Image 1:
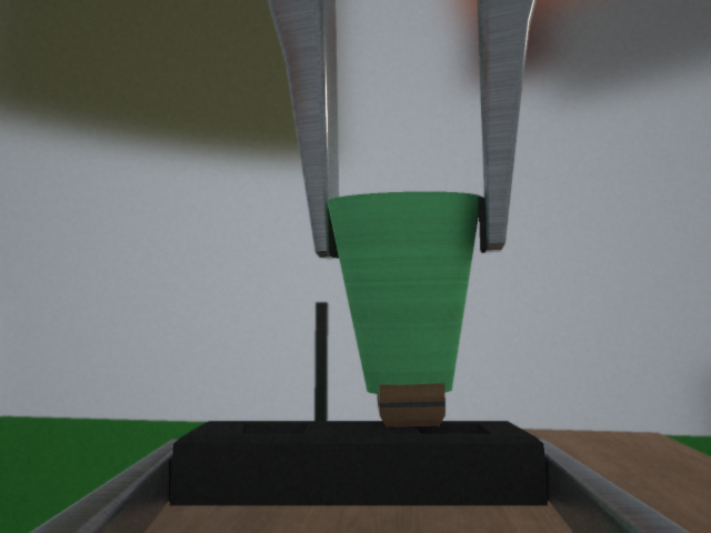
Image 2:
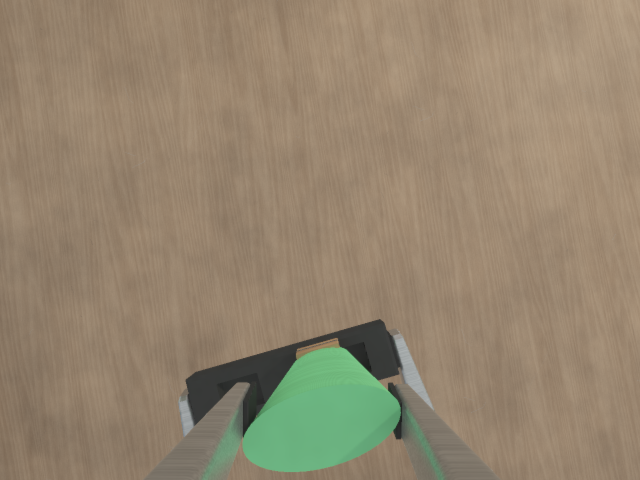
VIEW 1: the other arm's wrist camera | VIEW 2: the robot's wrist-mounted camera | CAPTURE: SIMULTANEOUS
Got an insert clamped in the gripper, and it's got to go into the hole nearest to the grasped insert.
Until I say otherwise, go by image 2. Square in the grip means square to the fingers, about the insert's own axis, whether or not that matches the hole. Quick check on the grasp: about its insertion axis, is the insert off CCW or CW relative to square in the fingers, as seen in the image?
CCW
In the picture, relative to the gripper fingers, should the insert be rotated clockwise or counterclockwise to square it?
It should be rotated clockwise.
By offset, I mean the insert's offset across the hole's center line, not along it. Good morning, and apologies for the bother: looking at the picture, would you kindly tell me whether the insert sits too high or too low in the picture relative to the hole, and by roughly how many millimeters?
Too high, by 3.3 mm
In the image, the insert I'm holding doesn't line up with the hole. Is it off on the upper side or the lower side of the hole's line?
upper
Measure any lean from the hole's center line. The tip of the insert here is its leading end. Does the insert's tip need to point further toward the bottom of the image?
Yes
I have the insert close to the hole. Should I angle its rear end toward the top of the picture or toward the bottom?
Top
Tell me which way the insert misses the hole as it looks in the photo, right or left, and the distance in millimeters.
Left, 11.8 millimeters
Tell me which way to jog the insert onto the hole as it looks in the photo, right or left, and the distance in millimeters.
Right, 11.8 millimeters
